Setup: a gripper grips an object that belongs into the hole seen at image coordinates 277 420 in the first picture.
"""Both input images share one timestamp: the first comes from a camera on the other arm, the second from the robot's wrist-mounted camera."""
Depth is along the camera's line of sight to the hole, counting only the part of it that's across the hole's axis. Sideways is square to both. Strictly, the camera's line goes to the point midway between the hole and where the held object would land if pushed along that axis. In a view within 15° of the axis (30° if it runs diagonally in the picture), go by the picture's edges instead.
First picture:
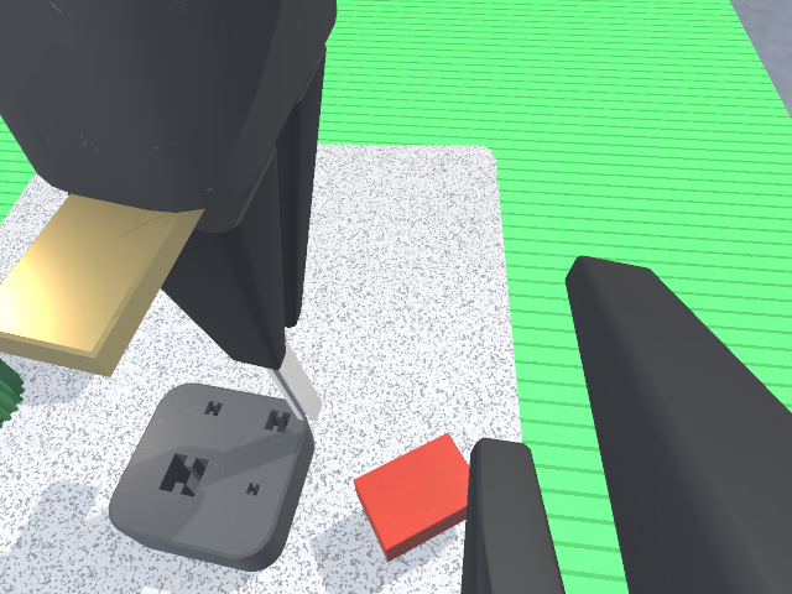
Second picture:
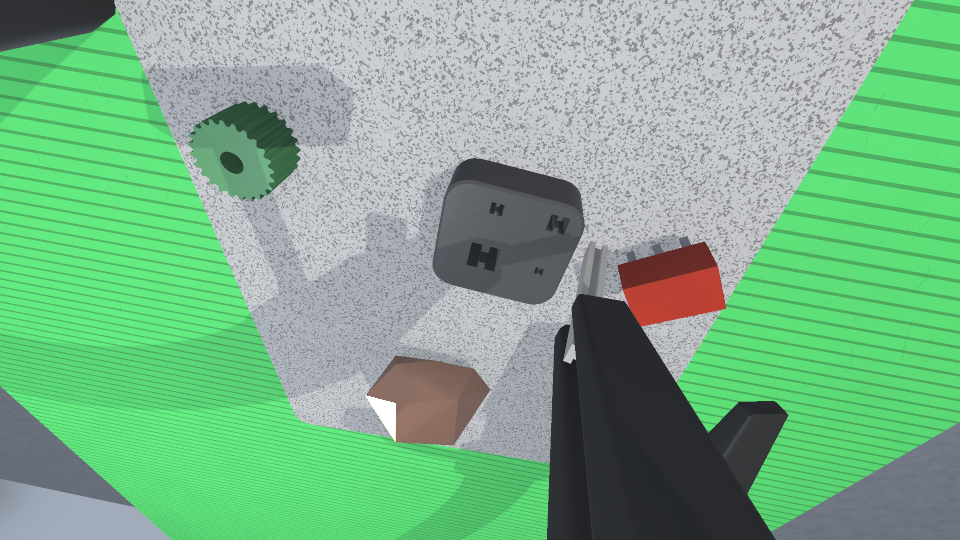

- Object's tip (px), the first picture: (310, 411)
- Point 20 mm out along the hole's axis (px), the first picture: (266, 396)
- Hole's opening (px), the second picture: (558, 224)
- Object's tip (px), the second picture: (595, 251)
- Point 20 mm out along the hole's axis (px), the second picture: (558, 253)
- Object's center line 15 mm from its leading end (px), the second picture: (592, 271)
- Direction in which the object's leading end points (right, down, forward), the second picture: [0.31, -0.52, 0.80]
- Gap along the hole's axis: 1.30 cm
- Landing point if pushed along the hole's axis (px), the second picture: (593, 232)
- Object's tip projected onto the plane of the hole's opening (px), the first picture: (315, 426)
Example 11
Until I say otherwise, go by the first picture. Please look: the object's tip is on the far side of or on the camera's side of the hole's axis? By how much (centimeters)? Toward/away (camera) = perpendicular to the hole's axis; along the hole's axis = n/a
0.87 cm to the camera's side
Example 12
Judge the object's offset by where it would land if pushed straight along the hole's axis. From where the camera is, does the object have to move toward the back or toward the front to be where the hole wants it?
back
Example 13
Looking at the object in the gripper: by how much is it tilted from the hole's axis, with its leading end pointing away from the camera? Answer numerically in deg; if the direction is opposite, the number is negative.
-10
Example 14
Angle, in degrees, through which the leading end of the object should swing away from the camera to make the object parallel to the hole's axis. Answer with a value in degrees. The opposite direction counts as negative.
+10
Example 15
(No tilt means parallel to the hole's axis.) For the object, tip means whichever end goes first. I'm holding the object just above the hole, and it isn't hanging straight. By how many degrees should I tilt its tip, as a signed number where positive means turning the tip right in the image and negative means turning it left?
-7°
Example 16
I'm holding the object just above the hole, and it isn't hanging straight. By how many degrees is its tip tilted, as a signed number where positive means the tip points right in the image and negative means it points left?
7°
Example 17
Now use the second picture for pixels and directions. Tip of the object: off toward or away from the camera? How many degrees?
Away, 8°
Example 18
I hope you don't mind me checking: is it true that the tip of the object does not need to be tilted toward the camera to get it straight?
No
